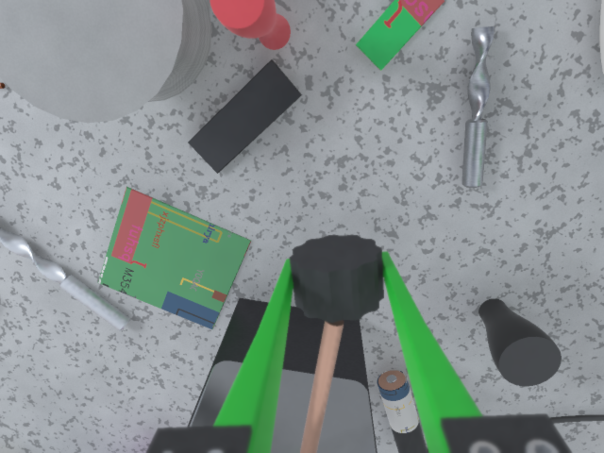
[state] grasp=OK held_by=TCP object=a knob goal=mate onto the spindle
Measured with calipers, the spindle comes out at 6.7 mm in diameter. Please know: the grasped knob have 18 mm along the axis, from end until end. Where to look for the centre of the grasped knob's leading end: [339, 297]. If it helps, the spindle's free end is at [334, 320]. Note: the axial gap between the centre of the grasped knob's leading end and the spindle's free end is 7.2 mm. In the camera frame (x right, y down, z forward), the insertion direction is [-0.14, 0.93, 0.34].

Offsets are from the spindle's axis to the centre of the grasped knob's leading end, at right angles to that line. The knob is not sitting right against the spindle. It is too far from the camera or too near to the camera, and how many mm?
Too far from the camera, by 4 mm.
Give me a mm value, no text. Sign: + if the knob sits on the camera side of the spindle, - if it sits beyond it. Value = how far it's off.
-4
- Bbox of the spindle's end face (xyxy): [325, 315, 343, 326]
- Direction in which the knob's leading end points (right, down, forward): [0.11, 0.94, 0.34]
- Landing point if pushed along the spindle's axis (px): [335, 314]
